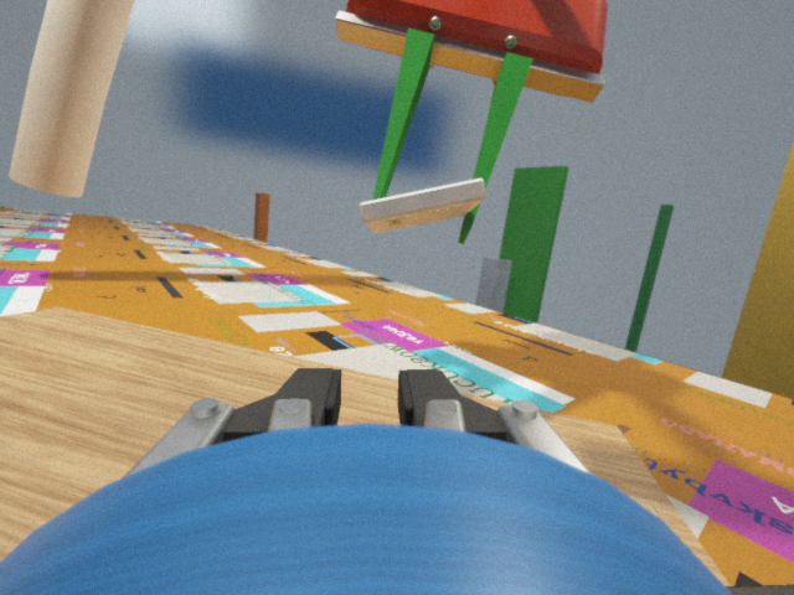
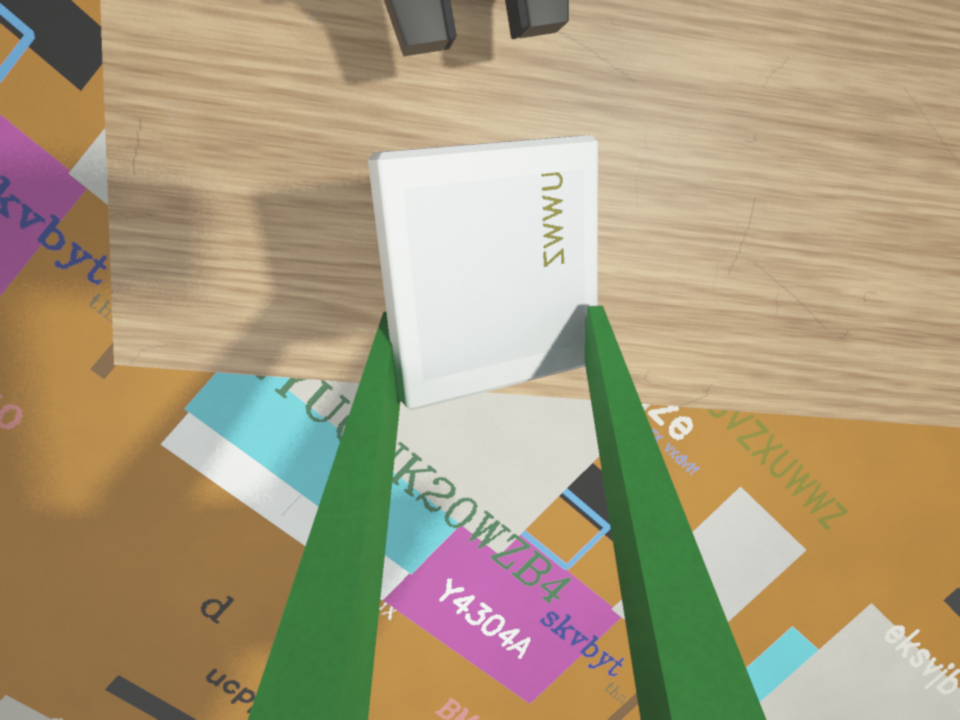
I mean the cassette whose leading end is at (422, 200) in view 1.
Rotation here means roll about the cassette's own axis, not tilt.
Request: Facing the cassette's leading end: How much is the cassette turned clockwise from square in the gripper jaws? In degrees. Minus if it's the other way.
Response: -26.1

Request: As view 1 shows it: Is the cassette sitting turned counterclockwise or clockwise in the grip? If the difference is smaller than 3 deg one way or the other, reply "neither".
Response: Counterclockwise

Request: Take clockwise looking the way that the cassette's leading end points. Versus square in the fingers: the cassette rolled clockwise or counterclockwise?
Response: Clockwise

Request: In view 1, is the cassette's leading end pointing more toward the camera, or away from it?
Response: Toward
